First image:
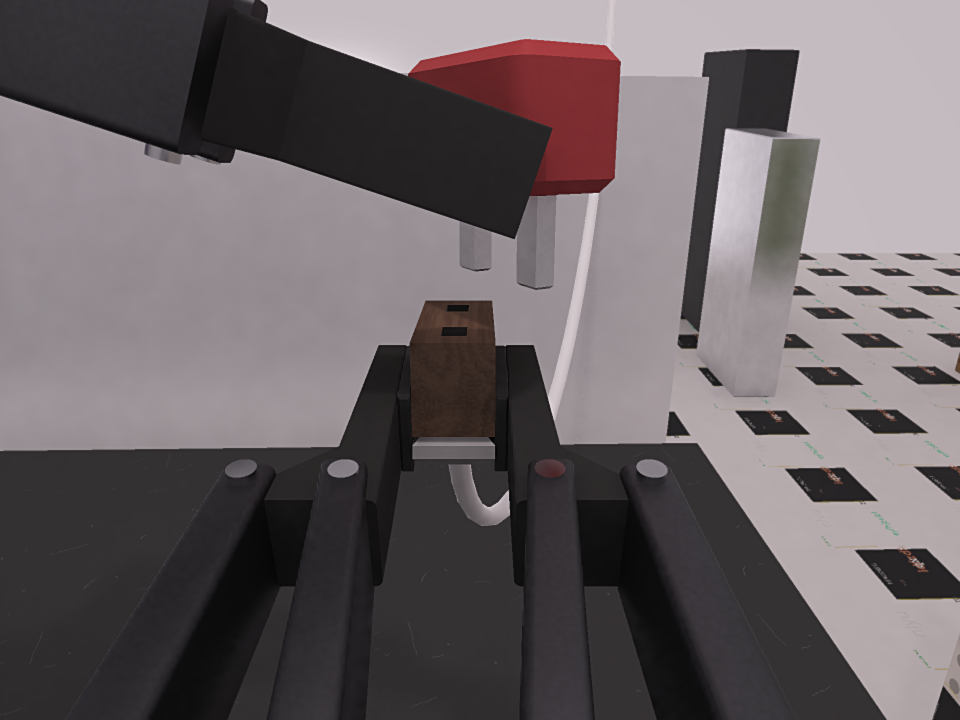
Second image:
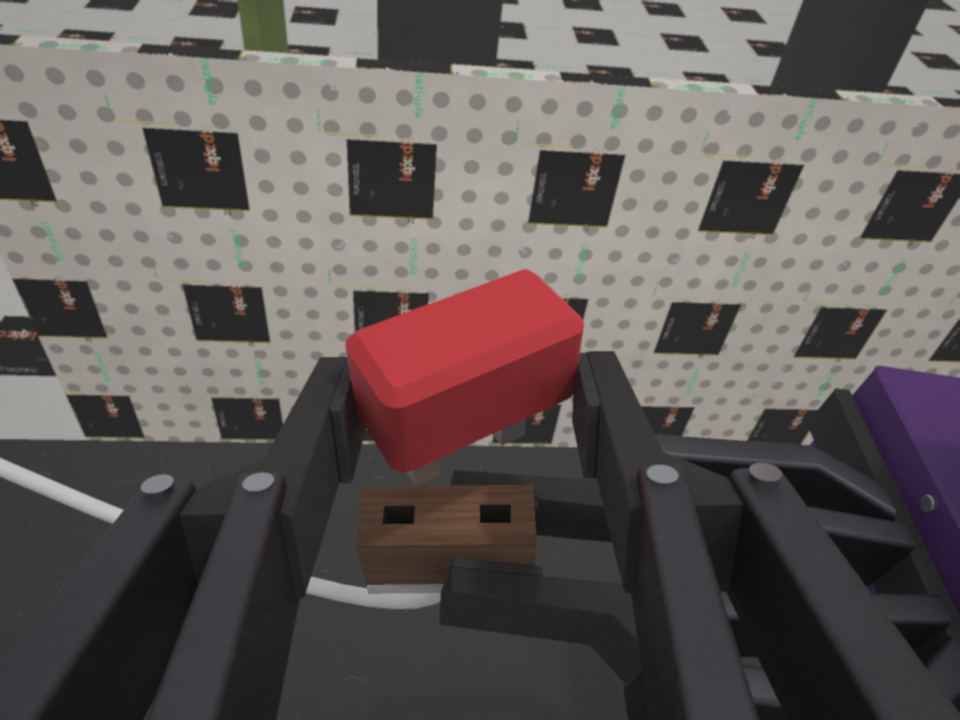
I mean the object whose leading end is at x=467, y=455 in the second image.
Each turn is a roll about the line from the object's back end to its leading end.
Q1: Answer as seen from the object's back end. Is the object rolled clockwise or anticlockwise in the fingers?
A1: anticlockwise
